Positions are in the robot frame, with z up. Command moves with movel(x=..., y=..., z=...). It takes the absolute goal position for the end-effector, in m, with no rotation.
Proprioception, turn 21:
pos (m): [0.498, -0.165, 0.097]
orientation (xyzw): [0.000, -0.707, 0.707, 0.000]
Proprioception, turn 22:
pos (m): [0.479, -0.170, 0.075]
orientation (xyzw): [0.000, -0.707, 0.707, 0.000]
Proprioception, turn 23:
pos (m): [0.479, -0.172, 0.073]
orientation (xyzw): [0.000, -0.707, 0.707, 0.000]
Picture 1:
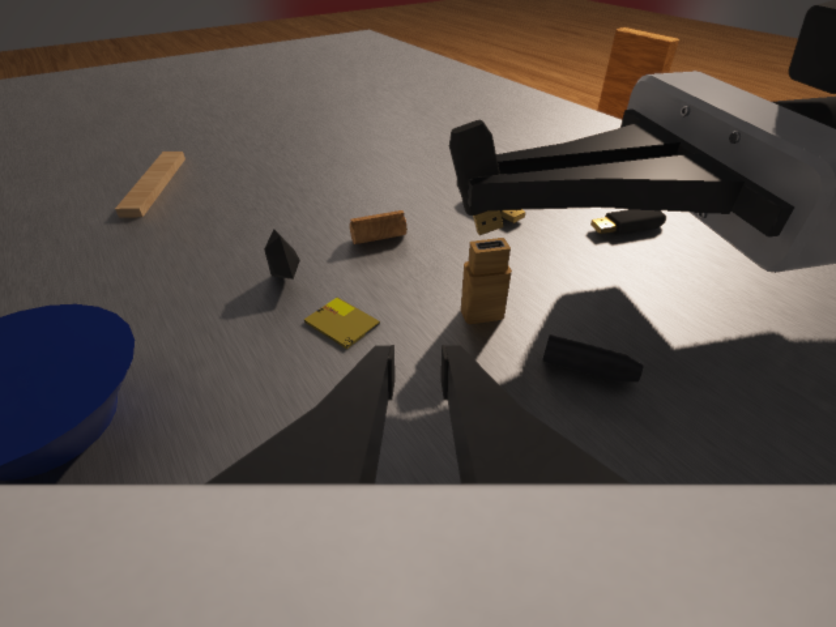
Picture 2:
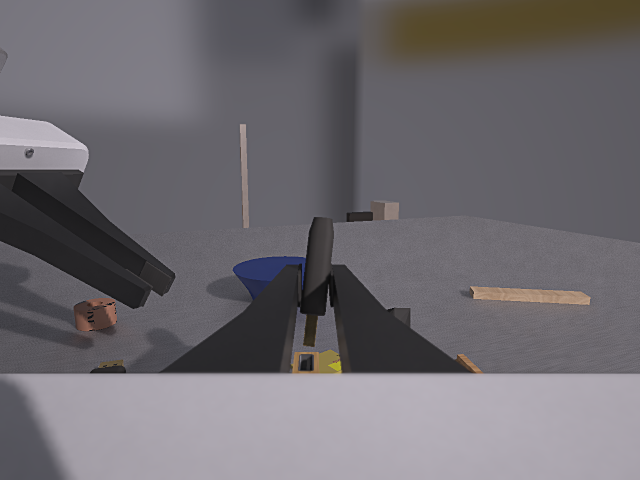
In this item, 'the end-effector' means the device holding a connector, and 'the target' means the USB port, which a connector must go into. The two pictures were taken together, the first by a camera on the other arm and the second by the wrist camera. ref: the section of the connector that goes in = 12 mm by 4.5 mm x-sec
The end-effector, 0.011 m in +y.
movel(x=0.479, y=-0.161, z=0.073)

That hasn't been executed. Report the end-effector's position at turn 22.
[0.479, -0.170, 0.075]
